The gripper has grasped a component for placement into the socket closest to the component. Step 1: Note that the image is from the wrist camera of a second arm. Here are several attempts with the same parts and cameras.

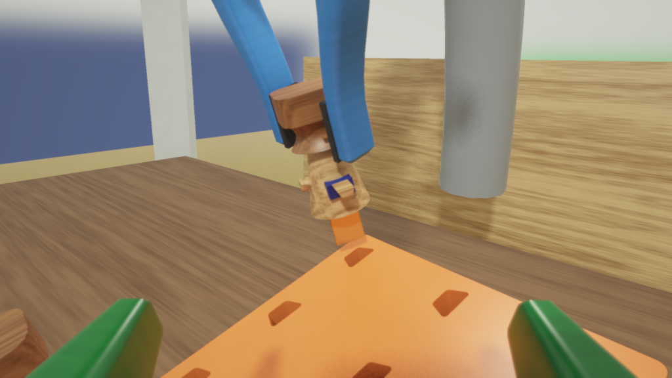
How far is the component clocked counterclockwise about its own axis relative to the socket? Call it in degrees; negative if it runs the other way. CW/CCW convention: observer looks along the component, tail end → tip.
-24

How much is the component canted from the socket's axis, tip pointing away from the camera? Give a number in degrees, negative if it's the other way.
-4

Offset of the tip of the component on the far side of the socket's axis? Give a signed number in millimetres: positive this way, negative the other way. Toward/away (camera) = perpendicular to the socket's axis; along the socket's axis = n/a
4.0

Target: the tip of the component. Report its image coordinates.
(349, 238)

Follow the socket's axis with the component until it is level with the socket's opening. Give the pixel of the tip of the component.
(352, 250)

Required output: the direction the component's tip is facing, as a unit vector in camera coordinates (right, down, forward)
[0.24, 0.88, 0.40]

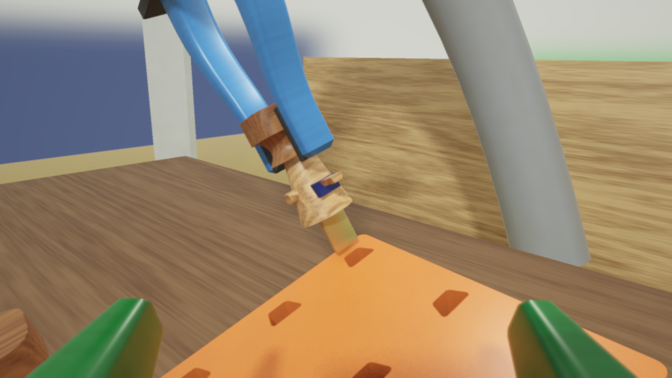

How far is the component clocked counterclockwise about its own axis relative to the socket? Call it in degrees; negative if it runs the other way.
2

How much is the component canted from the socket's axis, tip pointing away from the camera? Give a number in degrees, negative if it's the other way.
-20

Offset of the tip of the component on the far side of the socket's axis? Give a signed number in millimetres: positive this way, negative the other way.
5.5

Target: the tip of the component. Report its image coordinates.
(344, 246)

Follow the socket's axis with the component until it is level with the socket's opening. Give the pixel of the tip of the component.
(345, 250)

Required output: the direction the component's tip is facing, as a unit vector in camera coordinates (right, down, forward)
[0.46, 0.88, 0.12]

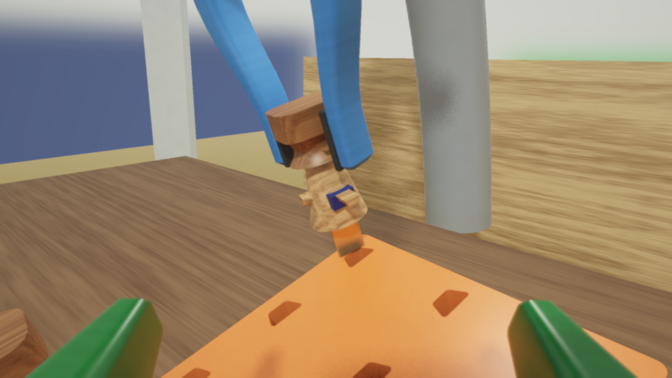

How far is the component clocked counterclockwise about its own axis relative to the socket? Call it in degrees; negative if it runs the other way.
-13

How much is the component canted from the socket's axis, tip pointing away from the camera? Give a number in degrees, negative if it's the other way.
-5

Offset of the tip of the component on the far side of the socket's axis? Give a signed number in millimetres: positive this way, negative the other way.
5.2

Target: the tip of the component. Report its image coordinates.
(349, 248)

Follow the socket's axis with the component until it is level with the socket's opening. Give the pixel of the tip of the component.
(349, 249)

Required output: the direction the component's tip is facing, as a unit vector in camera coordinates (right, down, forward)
[0.27, 0.88, 0.38]

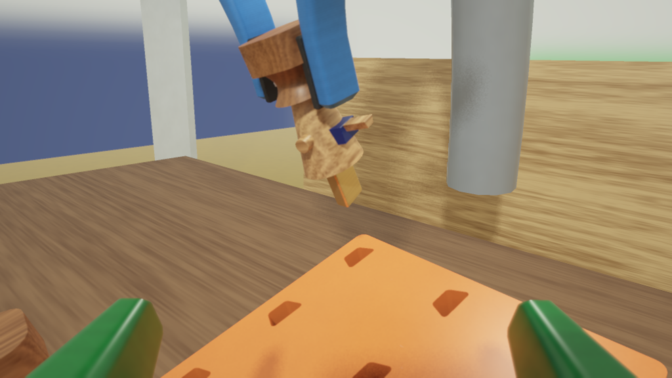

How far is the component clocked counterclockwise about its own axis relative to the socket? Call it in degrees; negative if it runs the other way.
20

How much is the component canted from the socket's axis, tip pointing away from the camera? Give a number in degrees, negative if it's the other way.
-3

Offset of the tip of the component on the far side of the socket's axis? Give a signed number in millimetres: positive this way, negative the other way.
-3.1

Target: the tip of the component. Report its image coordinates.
(348, 198)

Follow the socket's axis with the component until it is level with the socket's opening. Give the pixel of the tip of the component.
(364, 258)

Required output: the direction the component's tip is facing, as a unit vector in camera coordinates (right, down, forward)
[0.35, 0.84, 0.41]

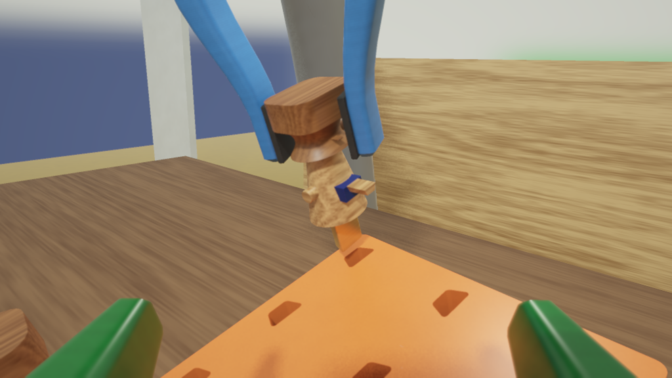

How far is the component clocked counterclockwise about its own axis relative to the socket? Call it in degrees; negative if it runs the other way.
6

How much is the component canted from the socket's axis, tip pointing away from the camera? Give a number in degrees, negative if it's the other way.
0

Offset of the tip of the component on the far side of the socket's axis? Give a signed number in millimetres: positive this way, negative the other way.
1.0

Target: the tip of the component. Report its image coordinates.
(347, 242)

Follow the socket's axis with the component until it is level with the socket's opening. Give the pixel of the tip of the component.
(351, 255)

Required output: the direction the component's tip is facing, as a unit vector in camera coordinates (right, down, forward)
[0.23, 0.86, 0.46]

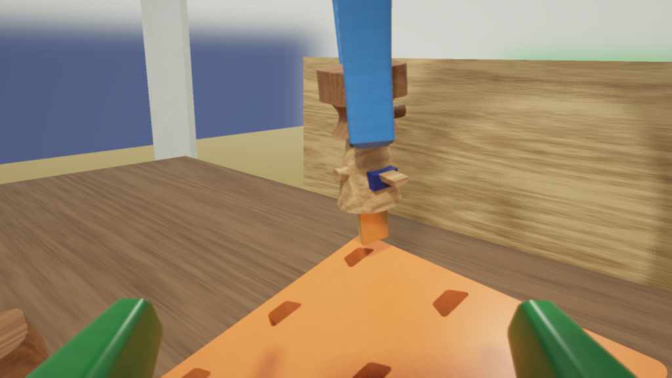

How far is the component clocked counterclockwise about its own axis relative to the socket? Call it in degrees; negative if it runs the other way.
-10

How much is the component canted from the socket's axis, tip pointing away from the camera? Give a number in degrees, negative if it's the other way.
-5

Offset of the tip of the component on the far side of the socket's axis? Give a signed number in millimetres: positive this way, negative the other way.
-7.3

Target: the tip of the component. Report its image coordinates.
(371, 237)

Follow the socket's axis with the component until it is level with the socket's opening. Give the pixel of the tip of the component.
(377, 262)

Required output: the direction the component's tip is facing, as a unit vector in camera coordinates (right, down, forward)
[0.08, 0.92, 0.38]

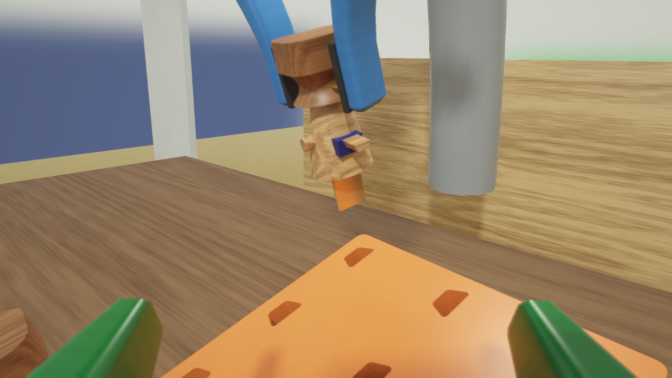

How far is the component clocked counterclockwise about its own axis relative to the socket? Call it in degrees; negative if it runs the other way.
-12

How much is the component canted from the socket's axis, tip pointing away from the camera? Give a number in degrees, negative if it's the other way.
-2

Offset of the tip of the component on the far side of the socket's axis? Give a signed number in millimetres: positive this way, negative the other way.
1.4

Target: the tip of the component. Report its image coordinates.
(349, 203)

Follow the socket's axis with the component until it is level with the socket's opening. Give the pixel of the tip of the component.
(361, 252)

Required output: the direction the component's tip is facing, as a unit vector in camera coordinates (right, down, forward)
[0.19, 0.88, 0.43]

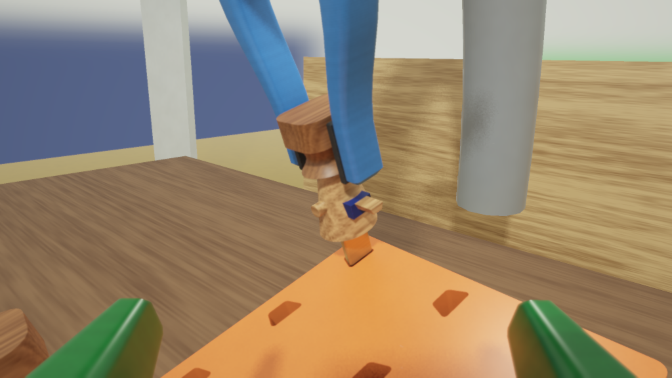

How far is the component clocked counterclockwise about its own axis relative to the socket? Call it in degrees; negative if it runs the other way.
0

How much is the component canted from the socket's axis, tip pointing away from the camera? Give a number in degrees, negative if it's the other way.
0

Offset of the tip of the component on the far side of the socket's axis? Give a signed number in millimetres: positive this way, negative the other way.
0.0

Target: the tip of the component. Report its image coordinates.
(356, 255)

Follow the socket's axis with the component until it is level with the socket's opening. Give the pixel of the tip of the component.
(357, 255)

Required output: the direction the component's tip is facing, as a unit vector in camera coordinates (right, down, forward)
[0.23, 0.86, 0.46]
